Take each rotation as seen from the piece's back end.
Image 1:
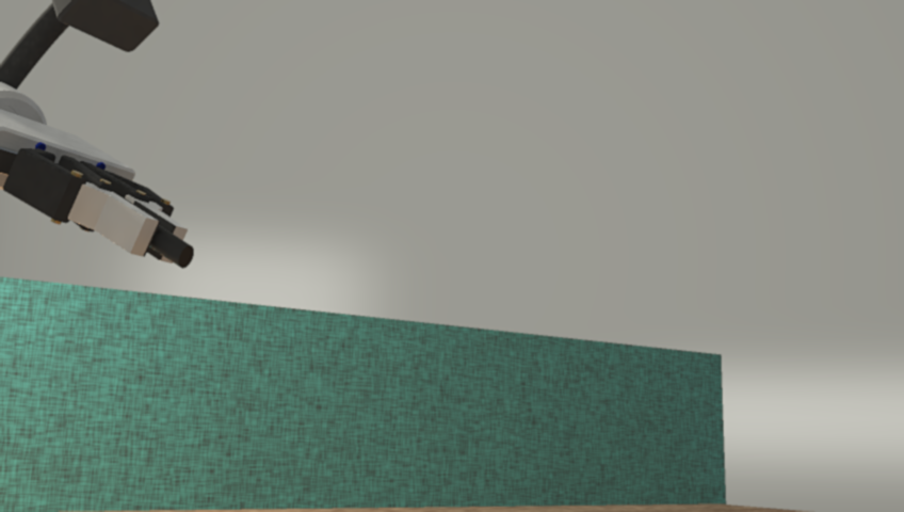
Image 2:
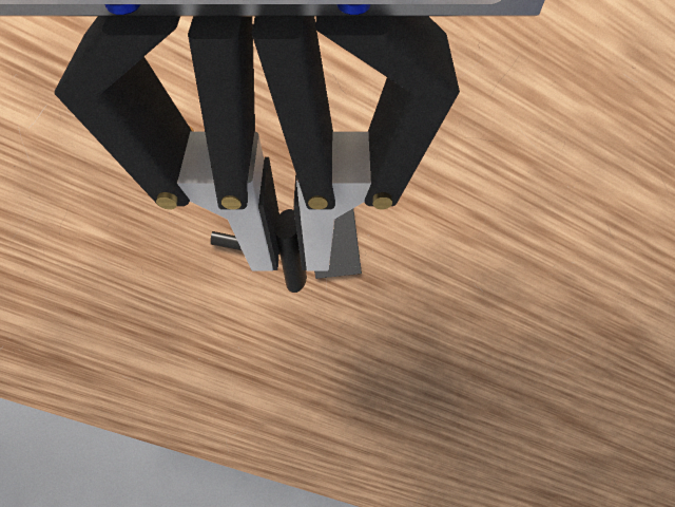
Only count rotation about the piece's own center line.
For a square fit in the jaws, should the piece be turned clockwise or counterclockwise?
Counterclockwise
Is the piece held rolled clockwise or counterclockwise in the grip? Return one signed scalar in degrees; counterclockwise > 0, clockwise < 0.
-8
